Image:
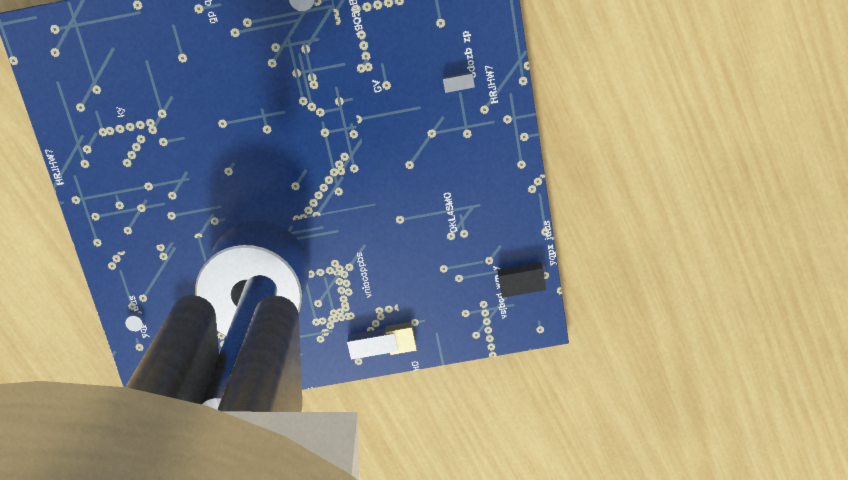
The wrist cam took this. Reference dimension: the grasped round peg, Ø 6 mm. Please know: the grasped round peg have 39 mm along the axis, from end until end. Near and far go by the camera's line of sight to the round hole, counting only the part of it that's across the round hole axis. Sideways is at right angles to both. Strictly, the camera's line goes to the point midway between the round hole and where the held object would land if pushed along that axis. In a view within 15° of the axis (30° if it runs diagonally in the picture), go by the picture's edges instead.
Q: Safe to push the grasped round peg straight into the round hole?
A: Not yet. Tilt the grasped round peg's tail end 3° toward the camera, pivoting on its tip. Shift the grasped round peg 2 mm left and 6 mm away from the camera. Then push it straight in.
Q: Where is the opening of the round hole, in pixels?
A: (248, 295)
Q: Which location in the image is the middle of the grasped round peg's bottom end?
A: (260, 289)
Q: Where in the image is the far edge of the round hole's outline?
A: (242, 310)
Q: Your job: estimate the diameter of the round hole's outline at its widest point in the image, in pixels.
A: 36 px
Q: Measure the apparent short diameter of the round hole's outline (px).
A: 32 px
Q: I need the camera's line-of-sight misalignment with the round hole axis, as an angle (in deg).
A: 26°
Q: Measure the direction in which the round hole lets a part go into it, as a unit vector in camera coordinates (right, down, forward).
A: [-0.02, -0.35, 0.94]
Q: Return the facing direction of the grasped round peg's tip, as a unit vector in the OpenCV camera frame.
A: [-0.02, -0.40, 0.91]
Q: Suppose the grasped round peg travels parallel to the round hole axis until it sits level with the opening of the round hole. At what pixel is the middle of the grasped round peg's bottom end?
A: (268, 270)
